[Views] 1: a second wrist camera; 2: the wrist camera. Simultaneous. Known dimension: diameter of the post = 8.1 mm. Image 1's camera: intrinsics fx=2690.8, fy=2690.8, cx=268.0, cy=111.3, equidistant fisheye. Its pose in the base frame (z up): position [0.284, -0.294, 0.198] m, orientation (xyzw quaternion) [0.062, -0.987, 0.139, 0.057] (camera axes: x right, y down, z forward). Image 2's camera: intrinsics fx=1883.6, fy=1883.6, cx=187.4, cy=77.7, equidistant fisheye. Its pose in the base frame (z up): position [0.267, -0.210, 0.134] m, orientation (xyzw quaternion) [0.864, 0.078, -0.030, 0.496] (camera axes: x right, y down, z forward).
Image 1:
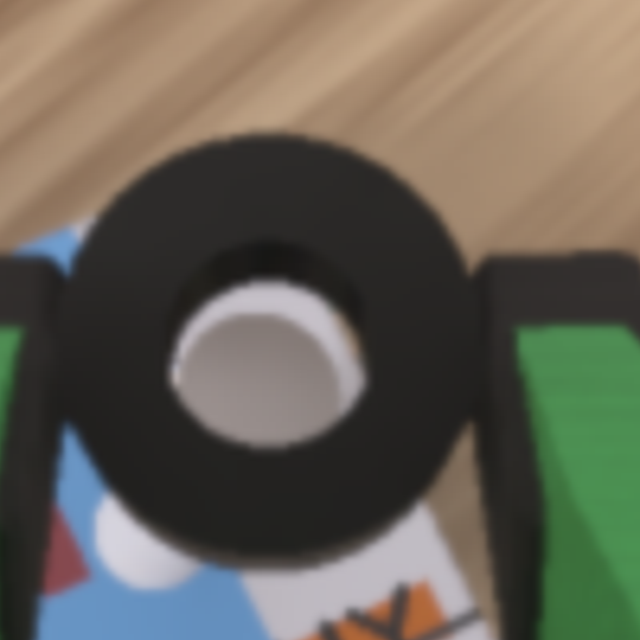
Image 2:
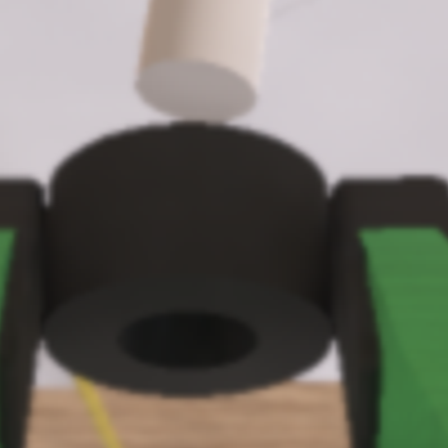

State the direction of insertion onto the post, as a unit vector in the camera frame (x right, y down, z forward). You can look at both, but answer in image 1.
[-0.13, 0.27, 0.95]
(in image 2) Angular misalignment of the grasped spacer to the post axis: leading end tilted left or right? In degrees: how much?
7° left
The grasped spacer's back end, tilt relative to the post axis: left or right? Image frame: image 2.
right
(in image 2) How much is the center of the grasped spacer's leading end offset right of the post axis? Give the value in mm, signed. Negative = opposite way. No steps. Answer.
0
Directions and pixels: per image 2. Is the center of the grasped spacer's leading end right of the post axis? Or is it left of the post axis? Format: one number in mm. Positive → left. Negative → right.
0
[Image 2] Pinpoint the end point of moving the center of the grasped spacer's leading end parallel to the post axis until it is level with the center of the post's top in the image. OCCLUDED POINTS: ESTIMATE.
[203, 88]
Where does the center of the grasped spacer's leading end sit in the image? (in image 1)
[268, 377]
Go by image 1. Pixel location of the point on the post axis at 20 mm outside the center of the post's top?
[320, 313]
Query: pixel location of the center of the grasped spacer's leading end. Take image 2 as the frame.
[187, 192]
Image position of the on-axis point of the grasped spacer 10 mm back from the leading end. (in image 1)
[268, 343]
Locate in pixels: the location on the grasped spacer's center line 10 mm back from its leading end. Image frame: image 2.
[187, 336]
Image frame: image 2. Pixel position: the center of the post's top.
[195, 92]
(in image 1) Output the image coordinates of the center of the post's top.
[257, 394]
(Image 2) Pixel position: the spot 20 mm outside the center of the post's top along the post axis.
[153, 374]
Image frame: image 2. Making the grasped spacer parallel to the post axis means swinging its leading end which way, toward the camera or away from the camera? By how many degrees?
2° toward
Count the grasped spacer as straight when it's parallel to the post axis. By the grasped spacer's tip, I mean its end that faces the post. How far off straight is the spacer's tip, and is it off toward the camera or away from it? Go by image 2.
2°, away from the camera
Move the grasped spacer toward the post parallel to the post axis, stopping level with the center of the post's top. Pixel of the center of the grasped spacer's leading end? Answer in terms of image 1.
[247, 405]
